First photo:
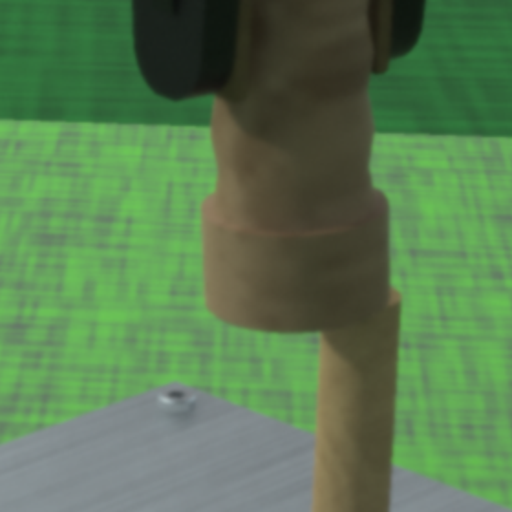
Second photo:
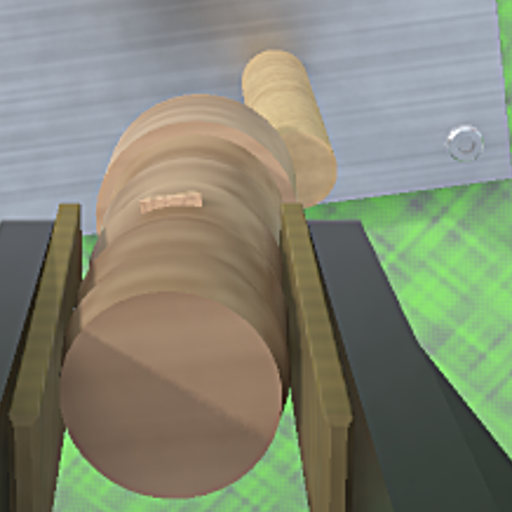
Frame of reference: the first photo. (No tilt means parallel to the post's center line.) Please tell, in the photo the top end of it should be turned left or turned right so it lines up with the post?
right

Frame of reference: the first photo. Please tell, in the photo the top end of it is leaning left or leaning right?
left

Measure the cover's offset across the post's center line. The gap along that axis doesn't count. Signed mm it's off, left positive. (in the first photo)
6.2 mm

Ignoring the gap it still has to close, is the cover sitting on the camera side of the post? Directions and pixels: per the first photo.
Yes

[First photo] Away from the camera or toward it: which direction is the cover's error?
Toward the camera.

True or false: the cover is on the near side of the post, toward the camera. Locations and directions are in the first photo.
True
